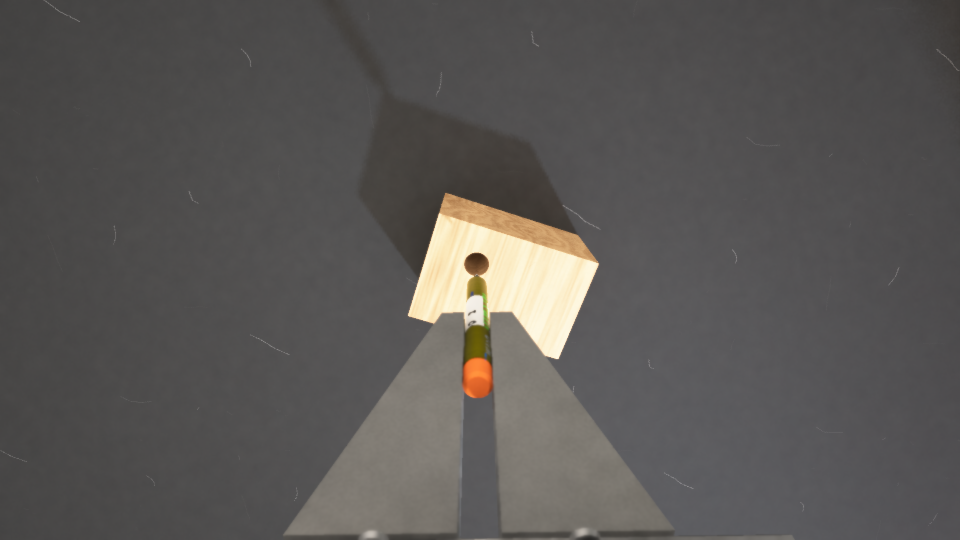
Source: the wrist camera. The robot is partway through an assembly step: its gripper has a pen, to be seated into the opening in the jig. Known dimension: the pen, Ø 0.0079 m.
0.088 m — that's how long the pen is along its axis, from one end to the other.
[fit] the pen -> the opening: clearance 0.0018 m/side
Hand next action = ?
It's lined up and straight, so slide it straight in.

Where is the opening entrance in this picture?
(476, 264)

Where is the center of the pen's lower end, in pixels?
(476, 275)

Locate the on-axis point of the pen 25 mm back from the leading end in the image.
(476, 296)

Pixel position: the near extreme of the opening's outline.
(476, 252)

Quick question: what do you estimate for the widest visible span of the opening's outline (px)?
25

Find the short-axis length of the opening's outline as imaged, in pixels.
23

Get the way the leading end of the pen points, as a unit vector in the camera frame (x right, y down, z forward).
[-0.01, -0.31, 0.95]

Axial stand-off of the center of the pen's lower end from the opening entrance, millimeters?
17.5 mm

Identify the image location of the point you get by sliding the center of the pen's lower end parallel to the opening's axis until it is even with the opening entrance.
(476, 261)

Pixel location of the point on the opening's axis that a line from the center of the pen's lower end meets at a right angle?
(476, 277)
